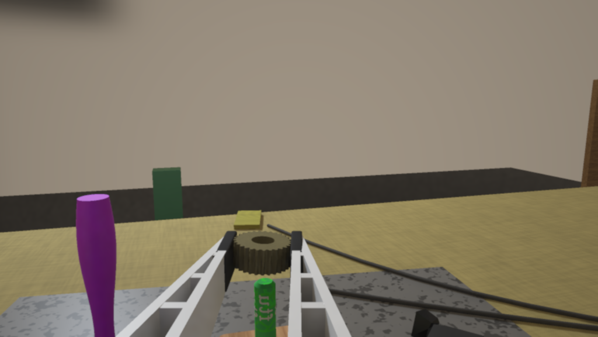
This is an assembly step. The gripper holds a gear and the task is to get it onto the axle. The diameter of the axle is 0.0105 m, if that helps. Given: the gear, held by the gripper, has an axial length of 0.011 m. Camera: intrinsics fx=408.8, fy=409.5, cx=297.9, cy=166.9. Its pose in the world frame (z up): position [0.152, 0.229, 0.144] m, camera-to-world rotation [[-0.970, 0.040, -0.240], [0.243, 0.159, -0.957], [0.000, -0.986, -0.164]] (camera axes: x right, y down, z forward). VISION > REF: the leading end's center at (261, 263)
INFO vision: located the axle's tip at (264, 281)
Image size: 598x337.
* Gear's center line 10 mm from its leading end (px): (262, 242)
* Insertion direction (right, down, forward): [0.00, 0.99, 0.16]
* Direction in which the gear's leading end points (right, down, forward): [-0.07, 0.99, 0.15]
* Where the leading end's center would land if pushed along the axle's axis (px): (262, 289)
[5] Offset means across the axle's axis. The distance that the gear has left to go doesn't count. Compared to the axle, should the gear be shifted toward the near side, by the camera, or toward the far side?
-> Toward the far side, 9 mm.
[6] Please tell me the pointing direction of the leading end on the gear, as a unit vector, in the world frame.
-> [0.07, -0.01, -1.00]
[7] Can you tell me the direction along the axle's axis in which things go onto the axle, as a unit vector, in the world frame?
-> [0.00, 0.00, -1.00]
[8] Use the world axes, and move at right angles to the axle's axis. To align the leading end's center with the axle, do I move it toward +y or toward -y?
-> -y
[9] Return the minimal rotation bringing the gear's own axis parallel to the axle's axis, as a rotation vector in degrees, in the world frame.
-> [0, 4, 0]
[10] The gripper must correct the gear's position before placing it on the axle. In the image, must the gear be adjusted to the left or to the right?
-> To the right
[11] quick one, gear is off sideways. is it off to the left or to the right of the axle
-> to the left
